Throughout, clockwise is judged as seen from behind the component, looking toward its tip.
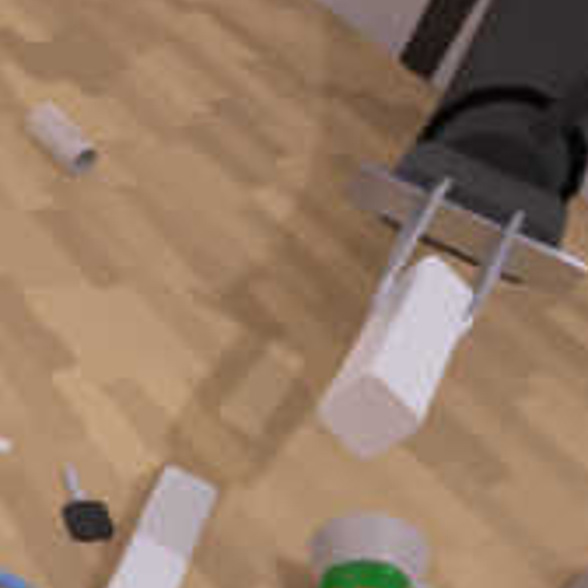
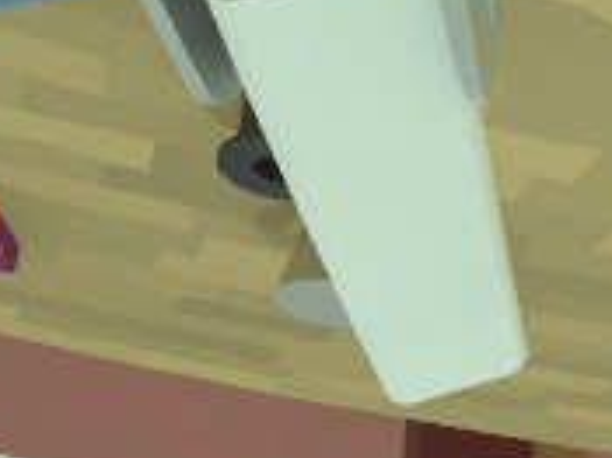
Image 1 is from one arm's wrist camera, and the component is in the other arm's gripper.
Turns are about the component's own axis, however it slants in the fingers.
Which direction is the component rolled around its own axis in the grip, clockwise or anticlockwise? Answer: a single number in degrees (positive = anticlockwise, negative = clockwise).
19
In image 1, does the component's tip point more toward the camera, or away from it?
toward
